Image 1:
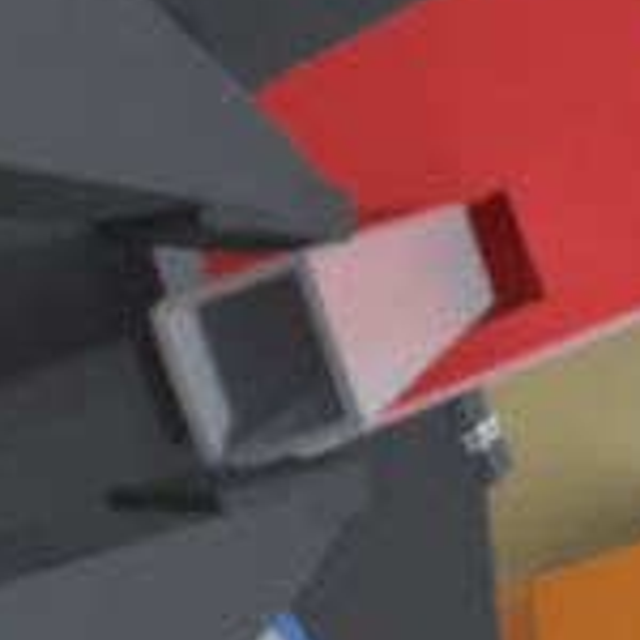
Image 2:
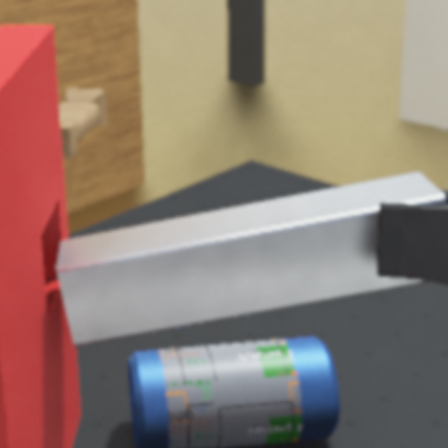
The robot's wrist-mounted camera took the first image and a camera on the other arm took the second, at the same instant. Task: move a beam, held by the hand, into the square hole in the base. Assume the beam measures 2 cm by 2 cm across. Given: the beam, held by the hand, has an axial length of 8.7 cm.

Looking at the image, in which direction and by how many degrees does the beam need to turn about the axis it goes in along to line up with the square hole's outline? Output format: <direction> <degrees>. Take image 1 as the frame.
counterclockwise 5
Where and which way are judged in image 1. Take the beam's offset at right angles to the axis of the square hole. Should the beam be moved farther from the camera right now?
No
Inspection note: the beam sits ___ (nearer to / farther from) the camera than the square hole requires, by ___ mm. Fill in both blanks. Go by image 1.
Farther from, 8.2 mm
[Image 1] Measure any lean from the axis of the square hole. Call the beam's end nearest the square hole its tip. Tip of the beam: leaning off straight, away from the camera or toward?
Away
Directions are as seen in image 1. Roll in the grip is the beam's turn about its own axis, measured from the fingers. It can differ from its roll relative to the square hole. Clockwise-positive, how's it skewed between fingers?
-14°
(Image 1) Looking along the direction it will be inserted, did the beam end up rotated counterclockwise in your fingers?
Yes
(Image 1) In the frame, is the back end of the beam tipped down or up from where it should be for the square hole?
down
